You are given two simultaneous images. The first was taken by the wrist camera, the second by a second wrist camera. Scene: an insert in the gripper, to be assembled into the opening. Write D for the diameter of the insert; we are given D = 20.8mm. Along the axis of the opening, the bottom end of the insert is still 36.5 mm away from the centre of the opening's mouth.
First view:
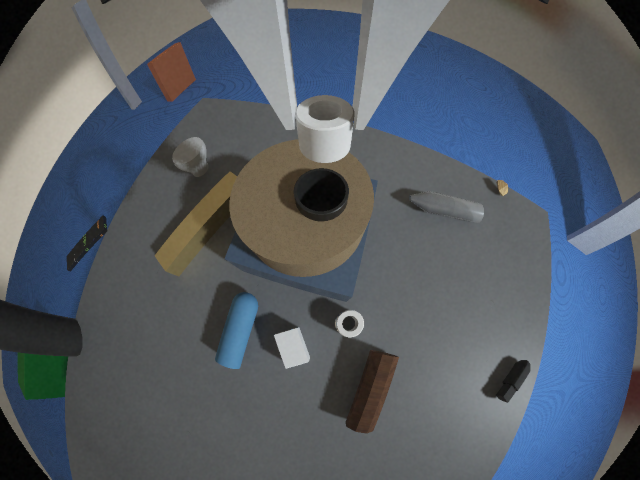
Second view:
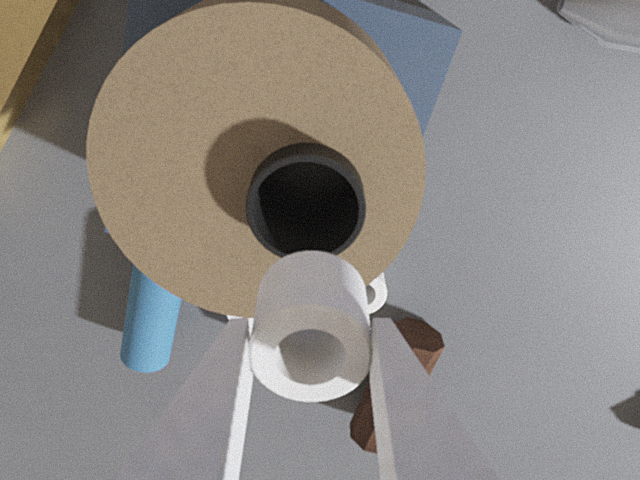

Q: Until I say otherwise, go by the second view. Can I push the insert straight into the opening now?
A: Yes. It's lined up and straight, so guide it straight in.
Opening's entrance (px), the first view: (321, 189)
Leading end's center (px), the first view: (324, 143)
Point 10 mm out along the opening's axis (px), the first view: (321, 179)
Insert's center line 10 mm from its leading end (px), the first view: (324, 125)
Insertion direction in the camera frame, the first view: [0.00, 0.35, 0.94]
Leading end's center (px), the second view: (311, 297)
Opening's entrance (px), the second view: (305, 211)
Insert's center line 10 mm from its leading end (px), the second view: (311, 329)
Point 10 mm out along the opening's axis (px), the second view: (305, 230)
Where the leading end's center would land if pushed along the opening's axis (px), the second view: (313, 214)
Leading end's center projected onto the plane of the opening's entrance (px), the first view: (324, 190)
